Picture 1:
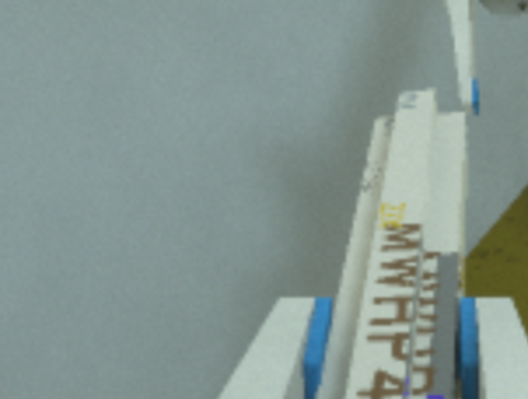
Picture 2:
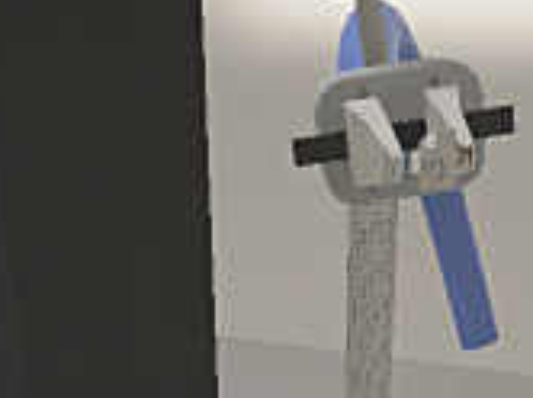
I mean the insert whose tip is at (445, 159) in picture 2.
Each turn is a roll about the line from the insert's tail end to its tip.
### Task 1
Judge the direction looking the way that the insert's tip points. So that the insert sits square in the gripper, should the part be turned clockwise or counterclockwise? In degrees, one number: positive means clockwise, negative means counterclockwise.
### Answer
6
